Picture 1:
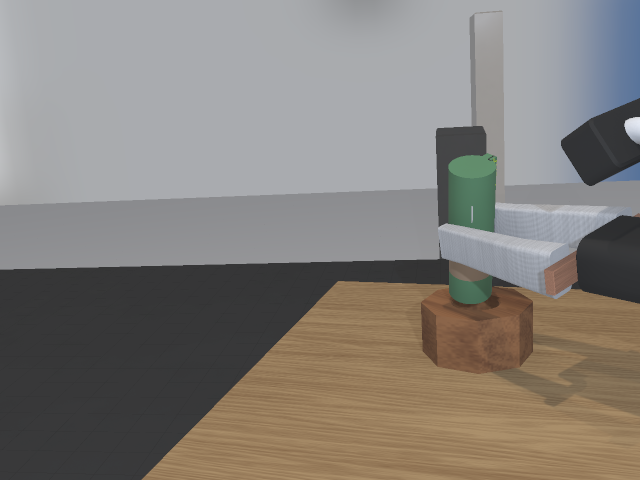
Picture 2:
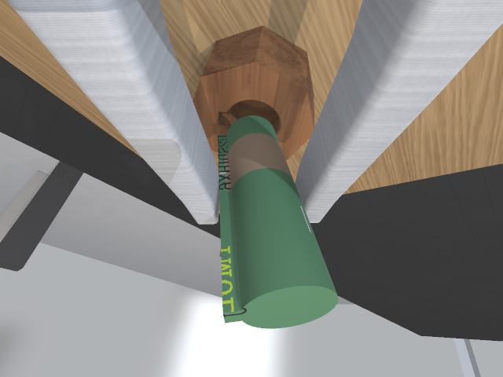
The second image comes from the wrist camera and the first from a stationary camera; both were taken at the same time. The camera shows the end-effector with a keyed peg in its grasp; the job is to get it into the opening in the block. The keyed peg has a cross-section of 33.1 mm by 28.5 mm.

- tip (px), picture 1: x=470, y=290
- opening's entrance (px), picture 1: x=475, y=302
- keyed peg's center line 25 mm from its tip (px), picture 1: x=470, y=261
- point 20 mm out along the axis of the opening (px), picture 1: x=475, y=273
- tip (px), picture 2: x=250, y=138
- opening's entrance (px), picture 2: x=252, y=124
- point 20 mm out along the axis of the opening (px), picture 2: x=247, y=149
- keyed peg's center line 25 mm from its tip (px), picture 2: x=256, y=164
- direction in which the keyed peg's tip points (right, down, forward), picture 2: [-0.12, -0.66, 0.74]
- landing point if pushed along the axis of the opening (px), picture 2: x=252, y=130
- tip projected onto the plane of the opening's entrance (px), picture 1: x=470, y=300
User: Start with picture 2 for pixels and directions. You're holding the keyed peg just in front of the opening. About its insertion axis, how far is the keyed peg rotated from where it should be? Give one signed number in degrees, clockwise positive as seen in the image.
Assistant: -3.5°
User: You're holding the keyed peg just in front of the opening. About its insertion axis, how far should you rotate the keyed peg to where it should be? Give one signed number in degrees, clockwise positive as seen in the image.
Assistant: +3.5°
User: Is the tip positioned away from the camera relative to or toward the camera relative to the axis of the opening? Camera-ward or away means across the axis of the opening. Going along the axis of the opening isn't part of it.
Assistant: away
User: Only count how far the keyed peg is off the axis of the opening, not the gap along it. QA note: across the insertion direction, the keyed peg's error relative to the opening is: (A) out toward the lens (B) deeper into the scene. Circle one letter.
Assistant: B
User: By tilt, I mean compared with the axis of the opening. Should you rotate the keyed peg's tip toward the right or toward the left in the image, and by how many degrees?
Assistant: Toward the right, 11.7°
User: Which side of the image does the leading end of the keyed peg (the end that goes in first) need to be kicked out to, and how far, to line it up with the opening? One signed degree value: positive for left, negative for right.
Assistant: -11.7°
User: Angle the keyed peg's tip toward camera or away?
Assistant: toward
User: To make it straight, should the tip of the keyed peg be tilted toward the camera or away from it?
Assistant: The tip should be tilted 16.4° toward the camera.
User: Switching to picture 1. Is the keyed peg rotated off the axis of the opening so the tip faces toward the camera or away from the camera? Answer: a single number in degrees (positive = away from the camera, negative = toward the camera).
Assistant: 20.0
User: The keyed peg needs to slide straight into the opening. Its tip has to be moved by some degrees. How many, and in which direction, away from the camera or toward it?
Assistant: 20.0 degrees, toward the camera.
